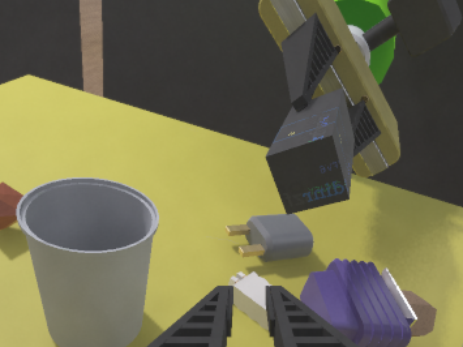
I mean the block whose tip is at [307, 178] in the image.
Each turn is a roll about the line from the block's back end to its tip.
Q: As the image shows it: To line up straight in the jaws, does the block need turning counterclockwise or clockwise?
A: Counterclockwise

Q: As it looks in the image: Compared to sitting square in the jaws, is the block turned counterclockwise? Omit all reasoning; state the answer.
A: No
